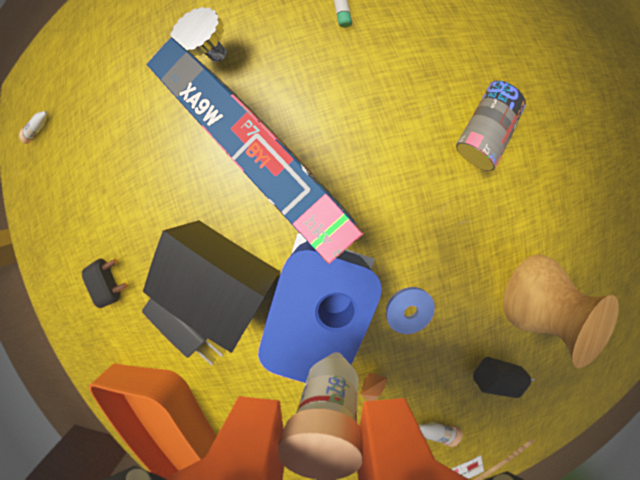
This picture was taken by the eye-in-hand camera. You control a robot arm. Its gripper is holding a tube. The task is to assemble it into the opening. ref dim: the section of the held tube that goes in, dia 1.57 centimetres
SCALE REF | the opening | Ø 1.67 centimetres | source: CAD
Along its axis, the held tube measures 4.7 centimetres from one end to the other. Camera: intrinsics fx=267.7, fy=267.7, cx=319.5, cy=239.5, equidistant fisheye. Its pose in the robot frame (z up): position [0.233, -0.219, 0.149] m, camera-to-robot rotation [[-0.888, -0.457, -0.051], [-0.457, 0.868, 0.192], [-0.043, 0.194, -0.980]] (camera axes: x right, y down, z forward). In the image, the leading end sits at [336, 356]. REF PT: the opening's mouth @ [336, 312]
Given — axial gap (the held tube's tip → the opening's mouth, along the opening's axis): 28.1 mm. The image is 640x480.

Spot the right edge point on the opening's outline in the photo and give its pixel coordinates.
[354, 310]
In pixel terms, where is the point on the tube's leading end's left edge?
[331, 356]
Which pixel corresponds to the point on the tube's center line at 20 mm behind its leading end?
[331, 390]
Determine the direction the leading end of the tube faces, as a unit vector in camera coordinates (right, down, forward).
[0.13, -0.12, 0.98]
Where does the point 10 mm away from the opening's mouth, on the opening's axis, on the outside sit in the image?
[337, 321]
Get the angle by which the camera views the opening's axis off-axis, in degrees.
22
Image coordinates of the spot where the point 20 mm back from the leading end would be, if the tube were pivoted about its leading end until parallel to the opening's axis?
[339, 390]
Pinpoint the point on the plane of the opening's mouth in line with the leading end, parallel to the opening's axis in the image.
[333, 325]
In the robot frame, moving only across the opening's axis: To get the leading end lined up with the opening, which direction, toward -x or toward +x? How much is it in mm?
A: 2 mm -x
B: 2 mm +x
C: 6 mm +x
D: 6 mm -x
B
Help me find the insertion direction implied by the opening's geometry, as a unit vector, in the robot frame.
[-0.01, 0.09, -1.00]
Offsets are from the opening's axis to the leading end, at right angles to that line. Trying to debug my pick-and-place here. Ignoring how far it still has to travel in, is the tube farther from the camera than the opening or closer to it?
Farther
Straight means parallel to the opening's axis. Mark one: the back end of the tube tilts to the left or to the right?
left
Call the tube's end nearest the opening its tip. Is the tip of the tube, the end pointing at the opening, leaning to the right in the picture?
Yes
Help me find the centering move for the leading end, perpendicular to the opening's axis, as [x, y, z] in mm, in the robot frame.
[2.0, -6.0, -0.6]
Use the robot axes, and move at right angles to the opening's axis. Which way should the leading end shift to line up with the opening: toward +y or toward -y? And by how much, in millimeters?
6 mm -y
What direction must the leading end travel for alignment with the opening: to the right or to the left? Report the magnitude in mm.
2 mm right
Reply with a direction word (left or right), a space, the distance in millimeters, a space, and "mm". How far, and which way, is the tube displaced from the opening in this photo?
left 2 mm
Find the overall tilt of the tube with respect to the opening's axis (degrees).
7
